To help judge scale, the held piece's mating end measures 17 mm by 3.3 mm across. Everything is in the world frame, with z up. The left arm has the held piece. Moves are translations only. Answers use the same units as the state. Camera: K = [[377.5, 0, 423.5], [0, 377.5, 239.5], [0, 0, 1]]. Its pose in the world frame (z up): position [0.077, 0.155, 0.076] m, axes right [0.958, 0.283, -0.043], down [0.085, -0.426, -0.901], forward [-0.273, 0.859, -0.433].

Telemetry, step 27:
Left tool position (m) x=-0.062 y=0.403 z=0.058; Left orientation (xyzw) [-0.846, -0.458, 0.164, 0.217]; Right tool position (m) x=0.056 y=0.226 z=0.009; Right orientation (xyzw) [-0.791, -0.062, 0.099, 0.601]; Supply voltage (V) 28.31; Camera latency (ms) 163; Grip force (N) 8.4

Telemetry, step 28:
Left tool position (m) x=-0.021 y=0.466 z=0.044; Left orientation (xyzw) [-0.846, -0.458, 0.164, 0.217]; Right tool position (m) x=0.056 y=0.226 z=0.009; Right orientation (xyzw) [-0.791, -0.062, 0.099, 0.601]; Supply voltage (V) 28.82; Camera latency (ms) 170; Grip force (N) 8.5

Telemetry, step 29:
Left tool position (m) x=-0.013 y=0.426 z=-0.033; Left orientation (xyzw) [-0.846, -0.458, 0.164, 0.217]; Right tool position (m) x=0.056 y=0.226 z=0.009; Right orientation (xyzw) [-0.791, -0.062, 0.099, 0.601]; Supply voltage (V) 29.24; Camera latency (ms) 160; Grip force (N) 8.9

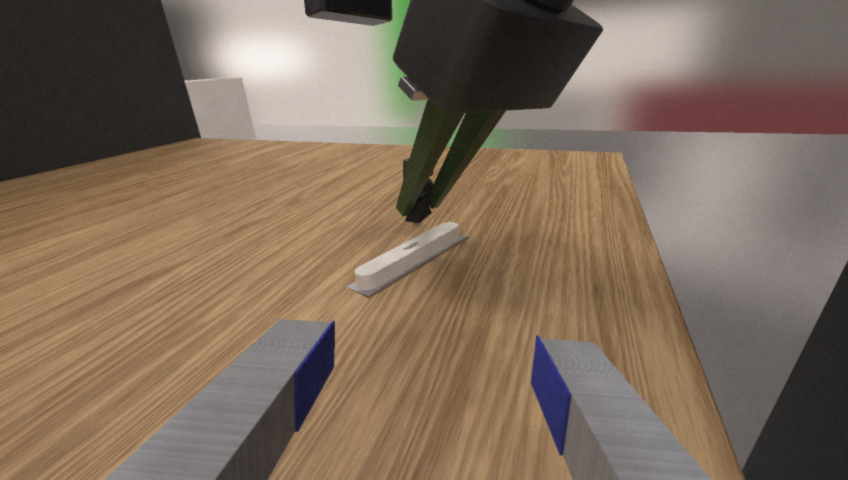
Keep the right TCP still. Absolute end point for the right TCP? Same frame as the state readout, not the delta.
x=0.056 y=0.226 z=0.009
